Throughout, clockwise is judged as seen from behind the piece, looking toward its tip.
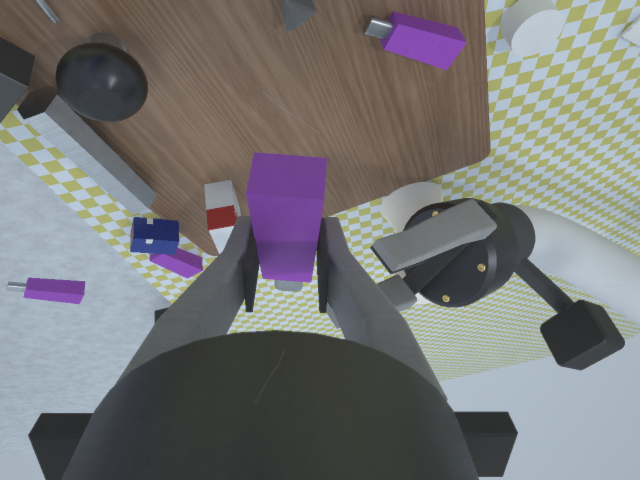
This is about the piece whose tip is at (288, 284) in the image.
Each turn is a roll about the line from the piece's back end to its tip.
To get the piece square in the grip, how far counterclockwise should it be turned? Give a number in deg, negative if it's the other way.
4
